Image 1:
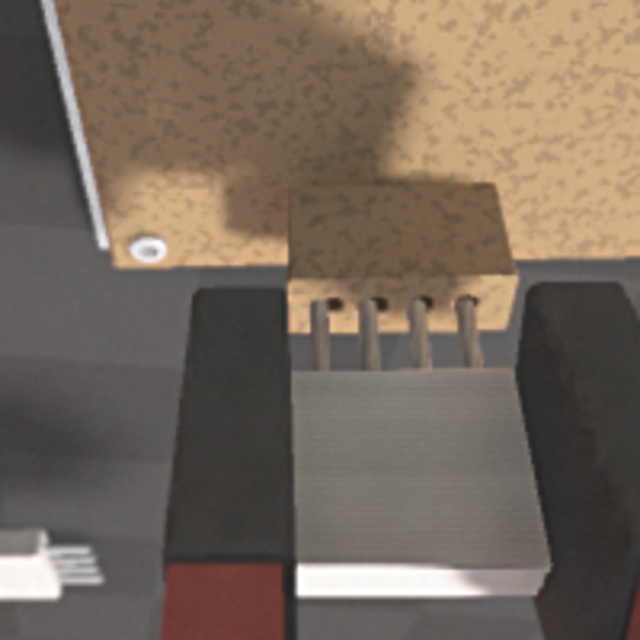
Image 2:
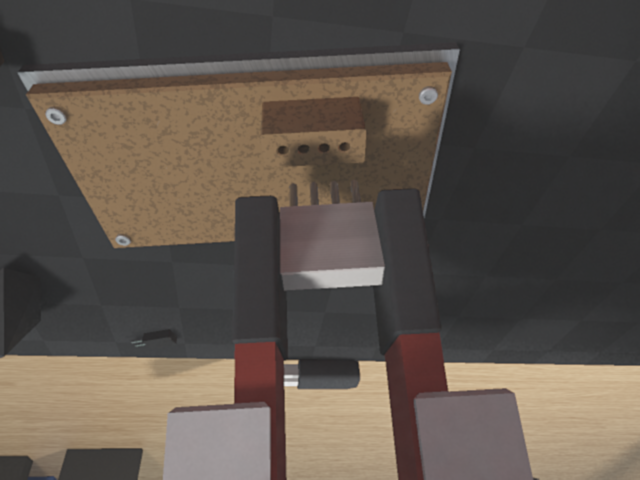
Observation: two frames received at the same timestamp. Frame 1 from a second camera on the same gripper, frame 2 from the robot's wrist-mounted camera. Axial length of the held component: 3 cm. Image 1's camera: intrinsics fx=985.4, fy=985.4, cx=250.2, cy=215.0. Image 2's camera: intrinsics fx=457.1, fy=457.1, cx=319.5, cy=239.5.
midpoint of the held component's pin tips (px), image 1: (391, 305)
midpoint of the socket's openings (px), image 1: (399, 305)
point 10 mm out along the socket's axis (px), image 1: (408, 379)
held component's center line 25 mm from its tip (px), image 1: (414, 531)
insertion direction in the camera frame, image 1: [0.01, -0.74, 0.68]
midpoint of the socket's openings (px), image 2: (314, 149)
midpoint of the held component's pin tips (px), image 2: (323, 184)
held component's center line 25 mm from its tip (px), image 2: (331, 262)
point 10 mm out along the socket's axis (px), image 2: (315, 176)
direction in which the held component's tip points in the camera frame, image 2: [-0.06, -0.75, 0.66]
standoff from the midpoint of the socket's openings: 5.3 mm
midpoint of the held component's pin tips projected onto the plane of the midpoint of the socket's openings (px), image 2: (322, 170)
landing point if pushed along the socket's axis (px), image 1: (386, 266)

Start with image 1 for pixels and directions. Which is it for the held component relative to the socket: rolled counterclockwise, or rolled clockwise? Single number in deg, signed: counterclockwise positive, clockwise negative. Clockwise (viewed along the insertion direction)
-1

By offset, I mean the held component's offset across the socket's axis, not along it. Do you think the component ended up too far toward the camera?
Yes

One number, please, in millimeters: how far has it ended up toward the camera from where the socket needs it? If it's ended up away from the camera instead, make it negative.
+7.3 mm

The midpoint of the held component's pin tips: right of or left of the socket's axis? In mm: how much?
left, 1.0 mm

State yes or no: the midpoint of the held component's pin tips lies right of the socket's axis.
no
